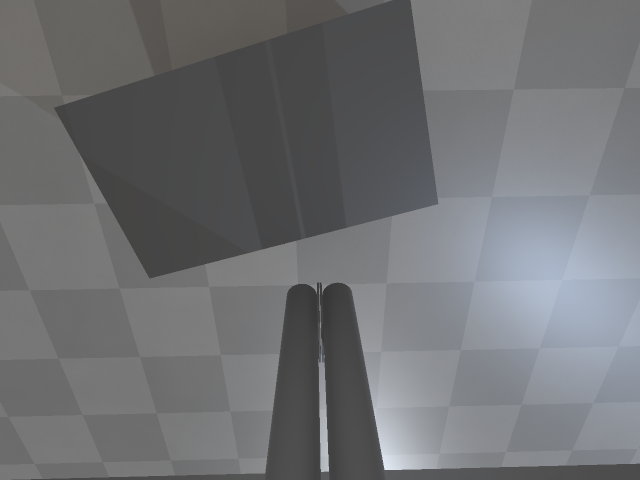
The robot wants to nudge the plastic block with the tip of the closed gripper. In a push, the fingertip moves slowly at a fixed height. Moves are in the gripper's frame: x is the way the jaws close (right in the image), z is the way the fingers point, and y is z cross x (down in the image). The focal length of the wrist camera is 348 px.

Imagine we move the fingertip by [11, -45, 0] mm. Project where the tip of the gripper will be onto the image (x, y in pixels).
[361, 147]

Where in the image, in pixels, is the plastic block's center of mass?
[272, 139]

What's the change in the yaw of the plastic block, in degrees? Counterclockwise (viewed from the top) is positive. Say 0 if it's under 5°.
29

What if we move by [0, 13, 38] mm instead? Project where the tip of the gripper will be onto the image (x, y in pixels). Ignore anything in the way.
[318, 273]

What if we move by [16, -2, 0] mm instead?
[374, 291]

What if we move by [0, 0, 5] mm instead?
[319, 291]

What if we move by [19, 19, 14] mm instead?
[372, 320]
